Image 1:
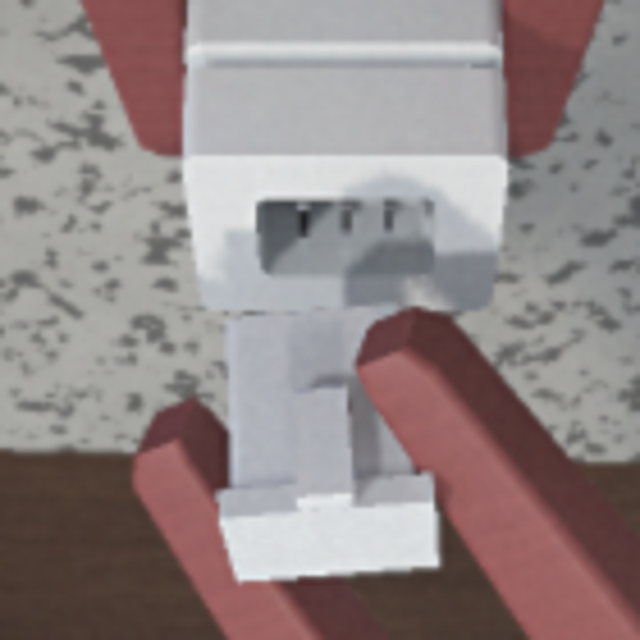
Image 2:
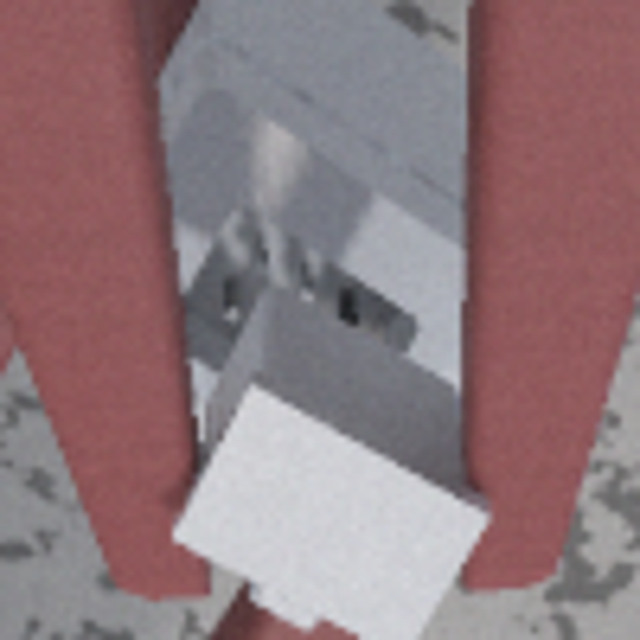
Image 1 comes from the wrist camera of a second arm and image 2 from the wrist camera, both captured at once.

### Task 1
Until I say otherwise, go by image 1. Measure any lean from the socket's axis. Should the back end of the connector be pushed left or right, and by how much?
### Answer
Left, 3°
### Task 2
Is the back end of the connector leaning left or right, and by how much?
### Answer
Right, 3°
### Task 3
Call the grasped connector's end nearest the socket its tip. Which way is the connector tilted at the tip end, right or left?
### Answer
Left
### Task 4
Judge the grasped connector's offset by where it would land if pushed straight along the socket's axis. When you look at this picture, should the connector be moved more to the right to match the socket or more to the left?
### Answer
right
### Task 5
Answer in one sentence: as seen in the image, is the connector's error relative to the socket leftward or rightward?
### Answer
Its error is leftward.
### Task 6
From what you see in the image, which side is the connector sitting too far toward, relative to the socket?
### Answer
The left
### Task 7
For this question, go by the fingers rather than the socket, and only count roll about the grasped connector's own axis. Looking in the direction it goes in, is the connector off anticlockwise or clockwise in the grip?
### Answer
clockwise
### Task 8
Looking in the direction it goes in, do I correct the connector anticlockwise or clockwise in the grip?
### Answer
anticlockwise
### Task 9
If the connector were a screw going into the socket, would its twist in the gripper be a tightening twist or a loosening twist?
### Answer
It would be a tightening twist of 31 degrees.
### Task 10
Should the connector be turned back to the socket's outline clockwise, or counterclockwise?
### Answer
clockwise
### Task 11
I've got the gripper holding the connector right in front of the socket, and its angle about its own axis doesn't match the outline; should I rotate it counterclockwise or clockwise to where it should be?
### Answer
Rotate it 4° clockwise.
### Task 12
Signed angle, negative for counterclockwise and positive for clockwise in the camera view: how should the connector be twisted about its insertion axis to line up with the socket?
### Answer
4°
